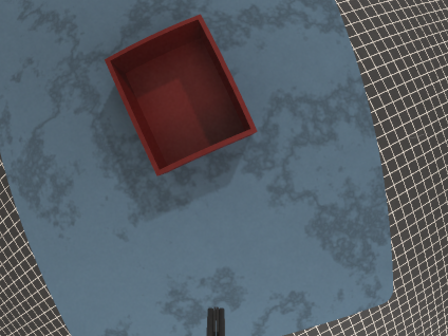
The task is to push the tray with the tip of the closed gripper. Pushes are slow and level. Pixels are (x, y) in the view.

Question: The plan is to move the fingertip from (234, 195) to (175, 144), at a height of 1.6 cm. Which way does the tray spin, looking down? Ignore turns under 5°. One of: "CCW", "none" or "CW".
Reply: CW
